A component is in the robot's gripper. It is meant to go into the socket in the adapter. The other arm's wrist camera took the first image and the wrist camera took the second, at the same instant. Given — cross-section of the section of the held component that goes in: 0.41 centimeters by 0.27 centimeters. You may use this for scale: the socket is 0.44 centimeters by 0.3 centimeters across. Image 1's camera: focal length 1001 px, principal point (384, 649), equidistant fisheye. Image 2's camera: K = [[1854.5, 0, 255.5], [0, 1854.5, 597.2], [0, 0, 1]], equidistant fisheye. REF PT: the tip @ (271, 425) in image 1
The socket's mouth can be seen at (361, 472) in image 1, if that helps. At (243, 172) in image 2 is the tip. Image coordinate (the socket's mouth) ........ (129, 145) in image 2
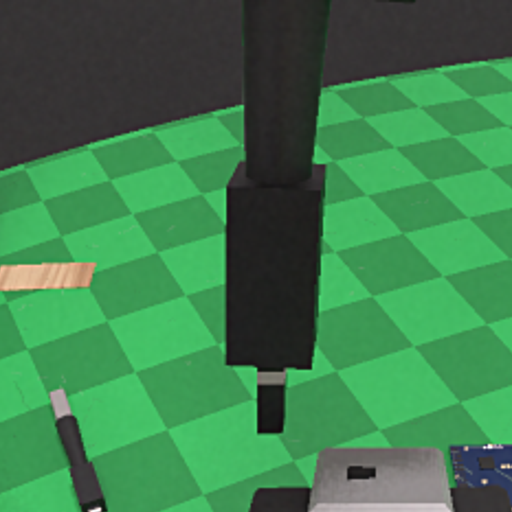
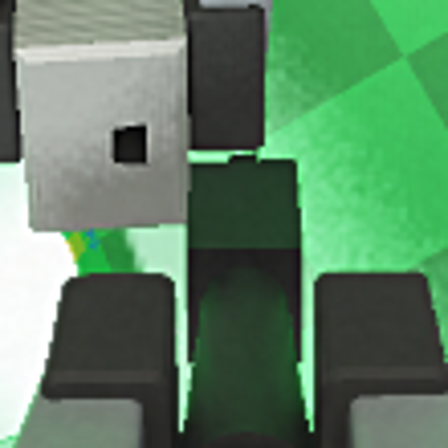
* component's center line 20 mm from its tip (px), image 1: (275, 249)
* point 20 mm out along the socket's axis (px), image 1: (359, 289)
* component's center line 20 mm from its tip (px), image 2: (244, 264)
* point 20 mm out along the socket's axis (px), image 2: (139, 281)
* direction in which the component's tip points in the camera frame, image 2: [-0.01, -0.55, 0.84]
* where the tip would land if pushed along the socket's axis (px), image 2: (237, 138)
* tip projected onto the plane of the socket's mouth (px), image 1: (273, 474)

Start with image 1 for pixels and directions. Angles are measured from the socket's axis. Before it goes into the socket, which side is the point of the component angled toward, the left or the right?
It's angled toward the left.

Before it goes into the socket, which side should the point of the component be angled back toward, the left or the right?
It should be angled back toward the right.

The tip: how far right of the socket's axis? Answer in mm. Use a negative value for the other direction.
-9.4

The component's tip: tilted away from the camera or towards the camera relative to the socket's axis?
away

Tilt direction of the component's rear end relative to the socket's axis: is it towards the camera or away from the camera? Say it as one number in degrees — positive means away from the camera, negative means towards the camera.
-14

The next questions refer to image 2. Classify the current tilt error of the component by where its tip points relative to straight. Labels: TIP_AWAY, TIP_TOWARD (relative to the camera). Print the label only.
TIP_AWAY

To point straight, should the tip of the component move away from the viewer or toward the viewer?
toward
